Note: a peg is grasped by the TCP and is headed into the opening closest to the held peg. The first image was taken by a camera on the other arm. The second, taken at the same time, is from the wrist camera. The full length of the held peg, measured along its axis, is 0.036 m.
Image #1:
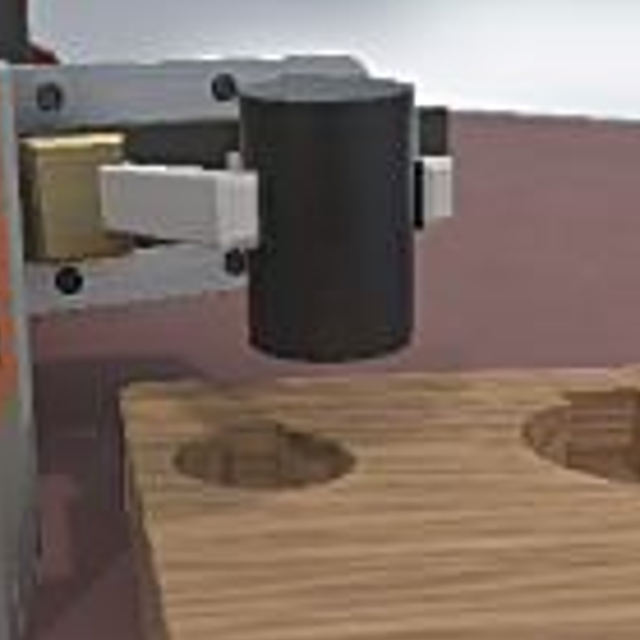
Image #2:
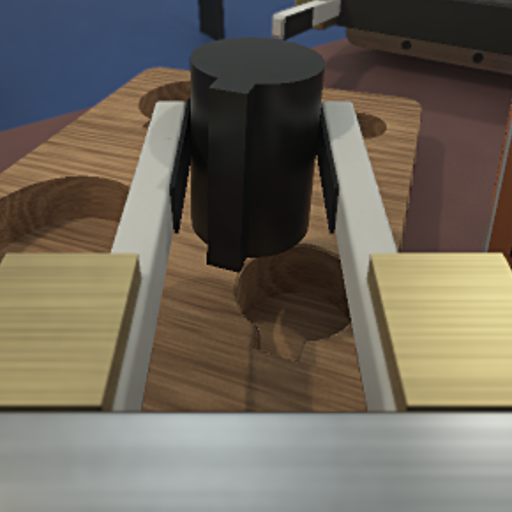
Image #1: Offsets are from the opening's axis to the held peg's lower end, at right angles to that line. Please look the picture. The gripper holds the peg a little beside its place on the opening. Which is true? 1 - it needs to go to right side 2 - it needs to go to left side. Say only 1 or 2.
2
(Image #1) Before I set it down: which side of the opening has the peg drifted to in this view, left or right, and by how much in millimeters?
Right, 9.9 millimeters
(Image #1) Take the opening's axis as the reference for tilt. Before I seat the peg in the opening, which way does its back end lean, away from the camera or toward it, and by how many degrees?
Toward the camera, by 3 degrees.
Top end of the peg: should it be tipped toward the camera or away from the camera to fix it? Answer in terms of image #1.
away
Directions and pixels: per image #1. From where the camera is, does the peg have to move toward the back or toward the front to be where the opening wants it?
front
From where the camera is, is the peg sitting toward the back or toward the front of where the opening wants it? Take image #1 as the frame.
back
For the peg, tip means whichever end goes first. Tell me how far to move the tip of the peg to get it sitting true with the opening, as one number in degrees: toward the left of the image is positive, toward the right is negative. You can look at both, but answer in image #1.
2°
